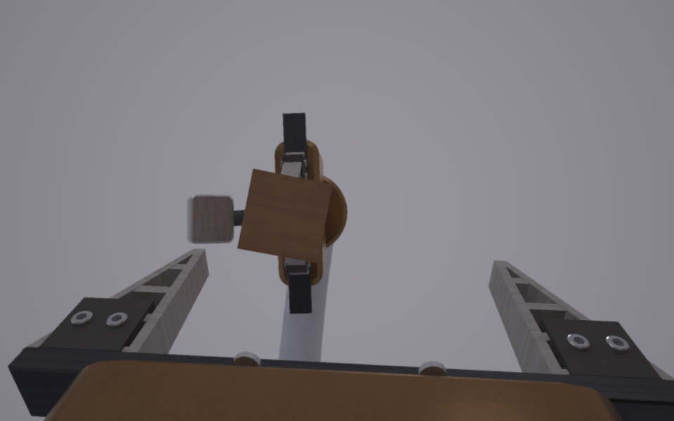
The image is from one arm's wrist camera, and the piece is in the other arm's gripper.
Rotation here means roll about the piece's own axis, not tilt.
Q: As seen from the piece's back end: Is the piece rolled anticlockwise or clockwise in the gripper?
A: Anticlockwise
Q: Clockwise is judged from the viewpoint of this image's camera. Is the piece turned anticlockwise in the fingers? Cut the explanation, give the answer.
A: No
